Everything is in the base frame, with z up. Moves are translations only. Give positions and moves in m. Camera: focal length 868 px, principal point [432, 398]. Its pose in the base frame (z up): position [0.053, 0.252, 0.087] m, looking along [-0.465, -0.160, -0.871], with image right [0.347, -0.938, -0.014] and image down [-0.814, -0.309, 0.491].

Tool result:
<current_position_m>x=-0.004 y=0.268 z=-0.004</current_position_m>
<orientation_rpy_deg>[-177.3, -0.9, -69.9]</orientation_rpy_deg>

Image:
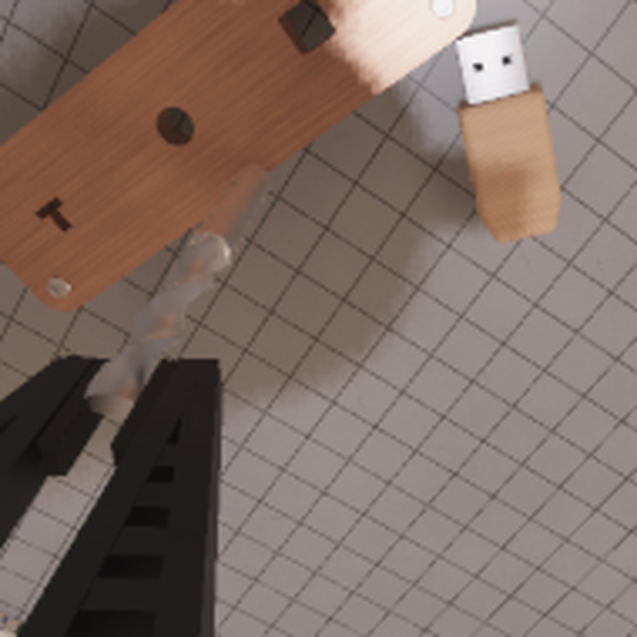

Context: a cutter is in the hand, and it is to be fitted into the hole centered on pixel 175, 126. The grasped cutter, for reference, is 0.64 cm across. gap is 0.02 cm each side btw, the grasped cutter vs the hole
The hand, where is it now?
x=-0.004 y=0.268 z=-0.004
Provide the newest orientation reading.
[-177.3, -0.9, -69.9]
